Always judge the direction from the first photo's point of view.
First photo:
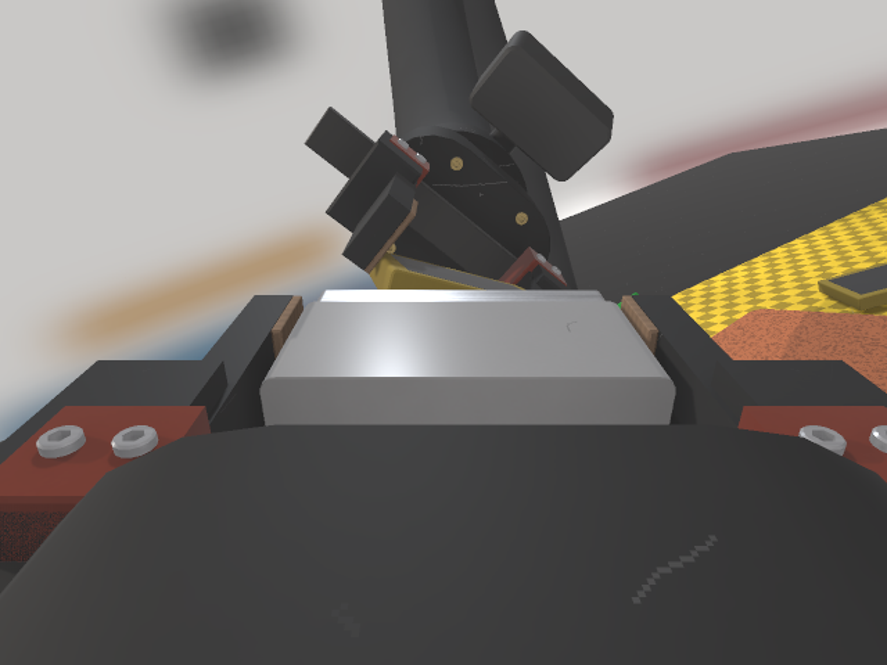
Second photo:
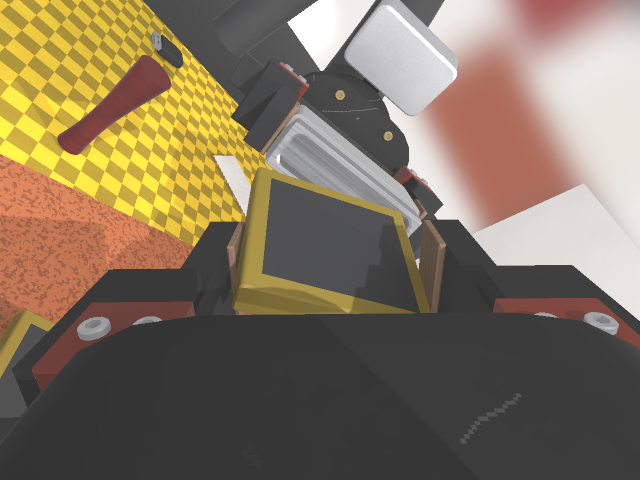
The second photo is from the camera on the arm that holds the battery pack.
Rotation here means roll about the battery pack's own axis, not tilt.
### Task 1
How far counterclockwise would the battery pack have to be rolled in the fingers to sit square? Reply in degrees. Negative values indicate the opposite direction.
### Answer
-23

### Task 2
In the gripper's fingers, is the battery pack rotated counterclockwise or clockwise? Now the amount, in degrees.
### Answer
counterclockwise, 23 degrees
